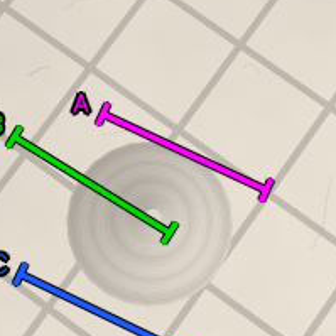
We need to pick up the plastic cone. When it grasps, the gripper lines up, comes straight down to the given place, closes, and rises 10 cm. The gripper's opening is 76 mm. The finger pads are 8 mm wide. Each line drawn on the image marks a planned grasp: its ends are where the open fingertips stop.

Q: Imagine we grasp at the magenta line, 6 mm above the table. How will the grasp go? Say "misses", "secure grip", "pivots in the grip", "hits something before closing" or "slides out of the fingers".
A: misses
